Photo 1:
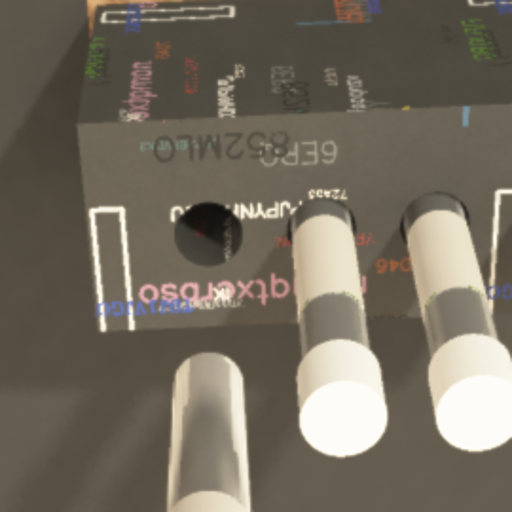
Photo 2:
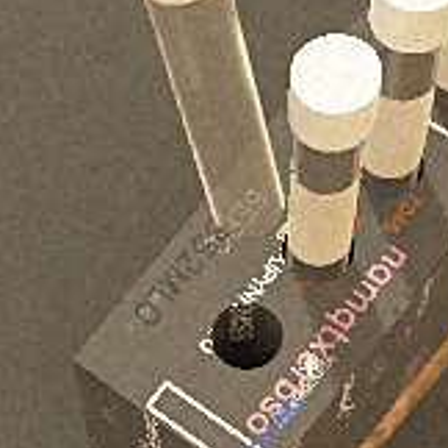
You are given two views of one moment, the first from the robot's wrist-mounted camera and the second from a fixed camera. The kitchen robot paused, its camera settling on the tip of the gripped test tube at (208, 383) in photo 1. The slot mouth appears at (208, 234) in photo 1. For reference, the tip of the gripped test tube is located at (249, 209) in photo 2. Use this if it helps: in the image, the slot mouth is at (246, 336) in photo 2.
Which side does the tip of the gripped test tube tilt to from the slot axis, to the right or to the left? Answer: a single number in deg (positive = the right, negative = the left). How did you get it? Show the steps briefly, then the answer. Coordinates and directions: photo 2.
Tip at (249, 209)
30 mm back along its center line: (206, 61)
If it were straight, that would be at (251, 90)
The difference has a component of 45.8 px to the left
At about 9.75 px/mm, that's 45.8 / 9.75 = 4.7 mm
Its back end leans asin(4.7 / 30) = 9° that way, so its tip points to the right
Final answer: +9

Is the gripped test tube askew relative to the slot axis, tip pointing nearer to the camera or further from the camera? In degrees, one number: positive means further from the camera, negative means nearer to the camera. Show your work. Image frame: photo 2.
Tip at (249, 209)
30 mm back along its center line: (206, 61)
If it were straight, that would be at (251, 90)
The difference has a component of 32.9 px further from the camera
At about 8.56 px/mm, that's 32.9 / 8.56 = 3.8 mm
Its back end leans asin(3.8 / 30) = 7° that way, so its tip points nearer to the camera
Final answer: -7
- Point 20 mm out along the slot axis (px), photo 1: (208, 300)
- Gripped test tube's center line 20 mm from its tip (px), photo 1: (208, 440)
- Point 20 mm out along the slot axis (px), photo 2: (247, 280)
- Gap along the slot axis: 41.7 mm
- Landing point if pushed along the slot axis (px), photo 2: (246, 335)
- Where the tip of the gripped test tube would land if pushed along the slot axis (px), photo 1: (209, 233)
